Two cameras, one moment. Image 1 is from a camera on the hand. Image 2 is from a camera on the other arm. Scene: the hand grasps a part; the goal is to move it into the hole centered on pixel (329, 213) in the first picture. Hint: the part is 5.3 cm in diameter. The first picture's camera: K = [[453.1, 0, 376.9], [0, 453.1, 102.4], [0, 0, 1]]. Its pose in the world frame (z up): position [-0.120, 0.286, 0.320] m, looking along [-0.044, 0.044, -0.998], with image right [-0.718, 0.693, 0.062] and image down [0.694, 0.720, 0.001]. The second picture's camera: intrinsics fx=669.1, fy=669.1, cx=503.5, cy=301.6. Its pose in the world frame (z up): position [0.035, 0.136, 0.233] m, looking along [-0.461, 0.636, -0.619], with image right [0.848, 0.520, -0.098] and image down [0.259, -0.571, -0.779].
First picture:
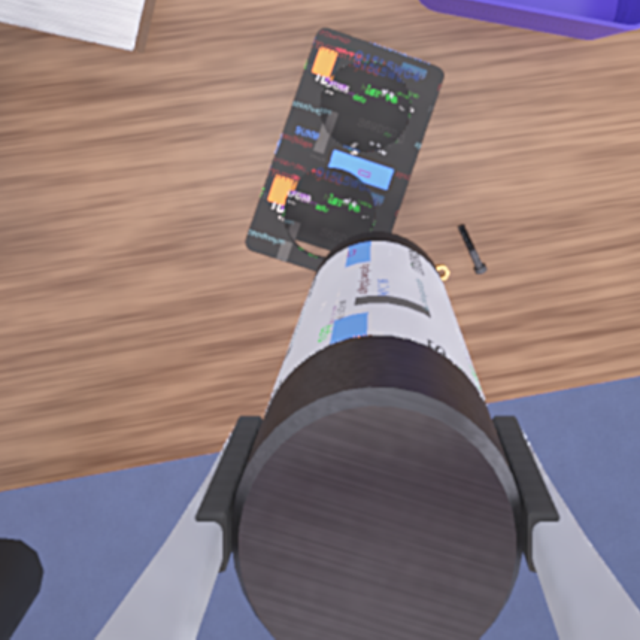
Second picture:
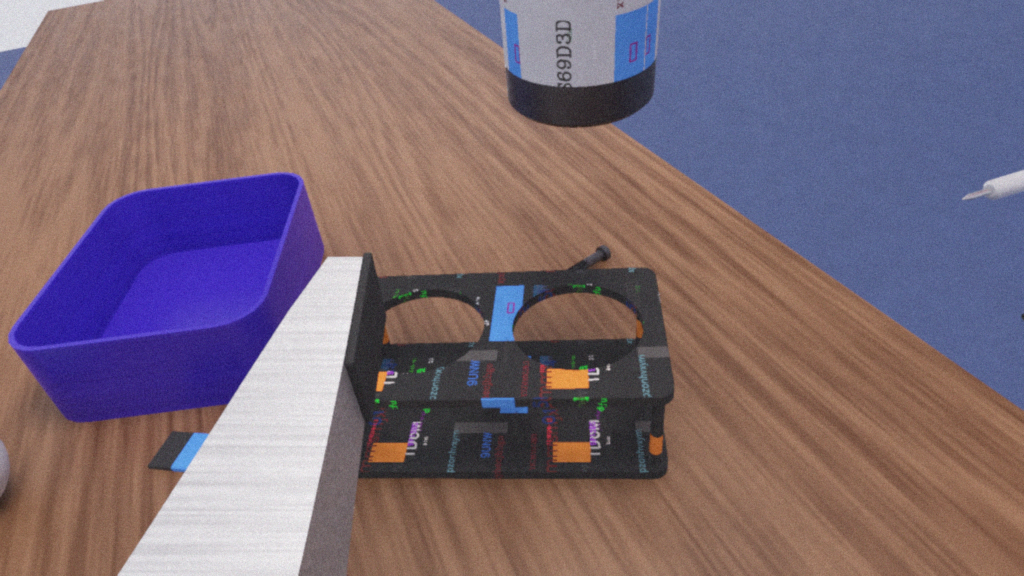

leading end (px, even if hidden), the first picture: [377, 295]
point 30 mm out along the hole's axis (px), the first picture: [326, 226]
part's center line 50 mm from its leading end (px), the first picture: [377, 367]
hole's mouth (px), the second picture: [577, 324]
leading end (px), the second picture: [580, 95]
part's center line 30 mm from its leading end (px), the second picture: [579, 11]
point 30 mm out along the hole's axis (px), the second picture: [574, 266]
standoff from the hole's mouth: 88 mm
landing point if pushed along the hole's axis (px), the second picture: [585, 286]
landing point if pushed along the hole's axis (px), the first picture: [368, 232]
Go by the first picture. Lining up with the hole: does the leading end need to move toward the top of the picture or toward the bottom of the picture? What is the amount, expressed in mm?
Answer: up, 12 mm
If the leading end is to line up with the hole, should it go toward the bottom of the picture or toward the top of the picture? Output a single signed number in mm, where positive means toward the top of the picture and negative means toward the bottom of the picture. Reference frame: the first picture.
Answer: 12
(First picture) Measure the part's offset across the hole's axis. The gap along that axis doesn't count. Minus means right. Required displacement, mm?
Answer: 23 mm
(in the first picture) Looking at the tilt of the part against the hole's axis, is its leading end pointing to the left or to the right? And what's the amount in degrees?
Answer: right, 4 degrees
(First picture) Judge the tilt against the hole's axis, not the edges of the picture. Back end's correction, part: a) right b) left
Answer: a
